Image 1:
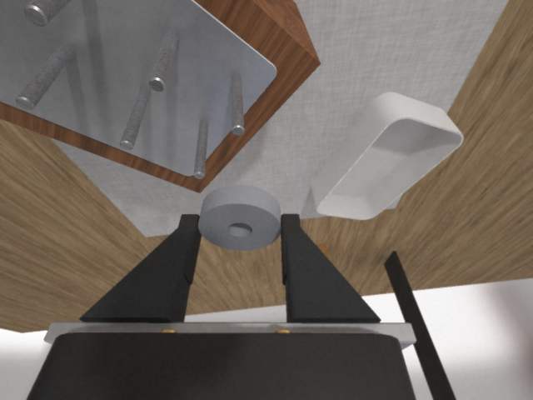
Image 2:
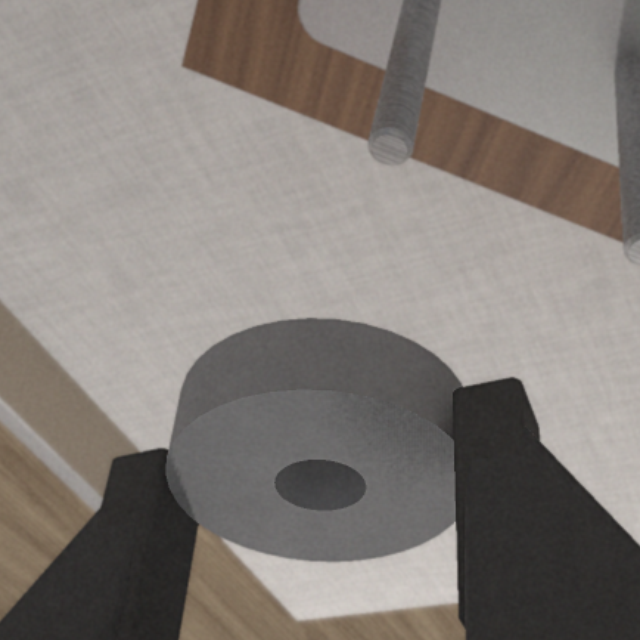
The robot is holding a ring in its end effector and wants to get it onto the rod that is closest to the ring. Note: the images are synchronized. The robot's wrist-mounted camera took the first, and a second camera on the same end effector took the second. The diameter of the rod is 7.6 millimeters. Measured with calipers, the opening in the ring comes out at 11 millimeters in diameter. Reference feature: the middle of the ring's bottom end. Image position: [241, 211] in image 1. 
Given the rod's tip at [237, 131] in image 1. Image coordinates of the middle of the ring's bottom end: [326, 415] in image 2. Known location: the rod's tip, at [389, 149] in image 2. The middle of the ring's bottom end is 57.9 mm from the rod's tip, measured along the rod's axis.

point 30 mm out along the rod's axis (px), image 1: [238, 167]
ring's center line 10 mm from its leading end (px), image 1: [240, 228]
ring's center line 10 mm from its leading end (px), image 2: [320, 481]
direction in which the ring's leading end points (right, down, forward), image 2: [0.01, -0.76, 0.65]
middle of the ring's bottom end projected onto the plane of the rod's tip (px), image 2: [385, 150]
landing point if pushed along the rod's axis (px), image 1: [239, 131]
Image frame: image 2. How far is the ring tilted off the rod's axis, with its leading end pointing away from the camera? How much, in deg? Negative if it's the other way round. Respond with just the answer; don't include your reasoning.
-1
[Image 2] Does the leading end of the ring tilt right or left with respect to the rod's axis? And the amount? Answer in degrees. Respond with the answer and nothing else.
6° left
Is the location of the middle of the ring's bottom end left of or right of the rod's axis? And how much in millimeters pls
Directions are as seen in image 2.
0.7 mm left
